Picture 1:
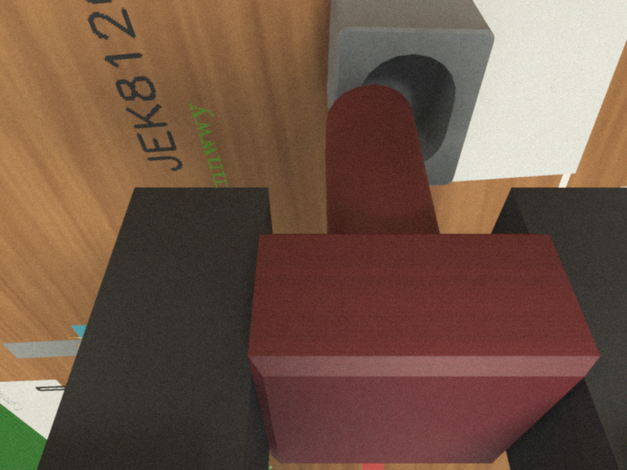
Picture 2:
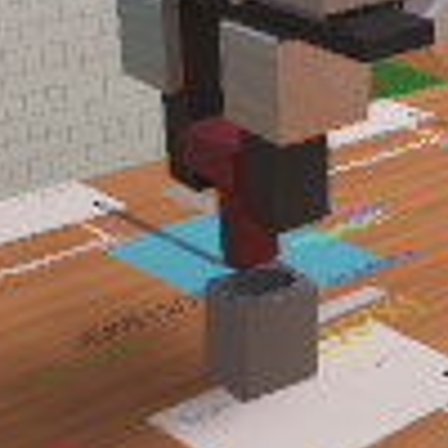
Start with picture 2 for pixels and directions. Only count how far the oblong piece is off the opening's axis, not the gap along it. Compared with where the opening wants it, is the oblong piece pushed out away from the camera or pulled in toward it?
Pushed out

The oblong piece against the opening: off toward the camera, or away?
away

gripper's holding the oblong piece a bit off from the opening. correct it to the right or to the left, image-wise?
to the right

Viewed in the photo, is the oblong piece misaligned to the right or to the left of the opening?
Left

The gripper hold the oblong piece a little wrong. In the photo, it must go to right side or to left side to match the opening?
Right side

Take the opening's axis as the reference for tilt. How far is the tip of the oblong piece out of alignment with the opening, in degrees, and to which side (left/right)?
3 degrees, right

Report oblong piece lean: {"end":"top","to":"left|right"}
{"end":"top","to":"left"}

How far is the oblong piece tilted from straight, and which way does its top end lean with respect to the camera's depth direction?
3 degrees, top end toward the camera

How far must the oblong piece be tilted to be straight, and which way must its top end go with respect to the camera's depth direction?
3 degrees, top end away from the camera
